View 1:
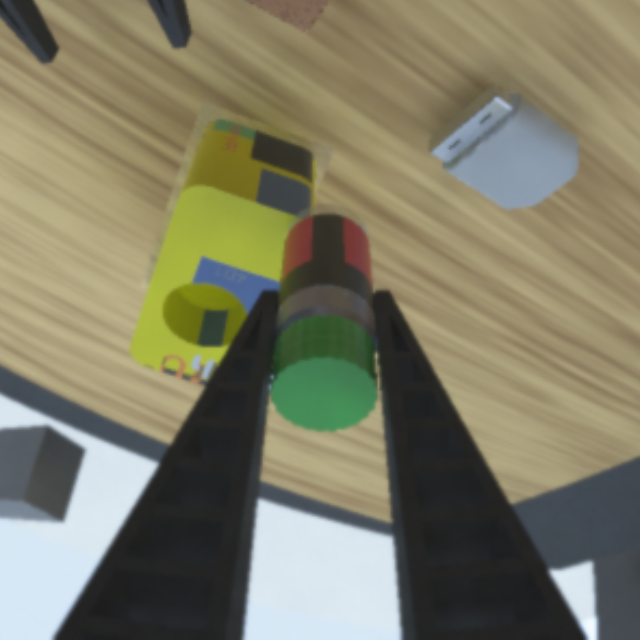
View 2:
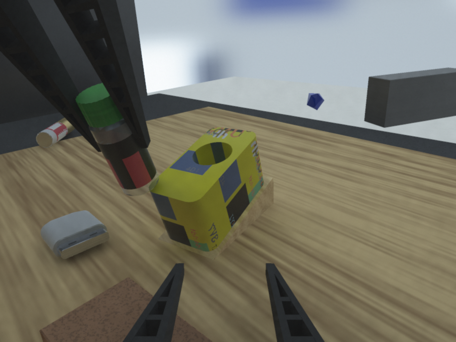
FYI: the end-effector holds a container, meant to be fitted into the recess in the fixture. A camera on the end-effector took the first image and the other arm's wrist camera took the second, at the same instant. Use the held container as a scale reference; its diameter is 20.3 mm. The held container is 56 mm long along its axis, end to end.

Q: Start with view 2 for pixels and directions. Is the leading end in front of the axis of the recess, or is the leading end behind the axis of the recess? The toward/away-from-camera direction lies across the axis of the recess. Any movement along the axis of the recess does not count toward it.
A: In front

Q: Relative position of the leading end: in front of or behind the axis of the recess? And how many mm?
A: In front, 10.6 mm

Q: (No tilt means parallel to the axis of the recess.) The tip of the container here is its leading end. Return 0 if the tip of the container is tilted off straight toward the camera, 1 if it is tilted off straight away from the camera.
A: 1
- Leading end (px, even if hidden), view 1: [327, 236]
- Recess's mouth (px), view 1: [204, 316]
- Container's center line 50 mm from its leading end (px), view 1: [324, 375]
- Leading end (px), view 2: [141, 185]
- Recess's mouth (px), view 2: [212, 153]
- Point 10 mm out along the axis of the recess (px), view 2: [208, 138]
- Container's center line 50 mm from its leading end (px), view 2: [102, 103]
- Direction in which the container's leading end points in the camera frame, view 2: [0.20, 0.76, 0.62]
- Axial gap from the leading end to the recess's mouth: 1.6 mm
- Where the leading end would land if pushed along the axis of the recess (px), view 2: [142, 187]
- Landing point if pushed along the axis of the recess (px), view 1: [327, 232]
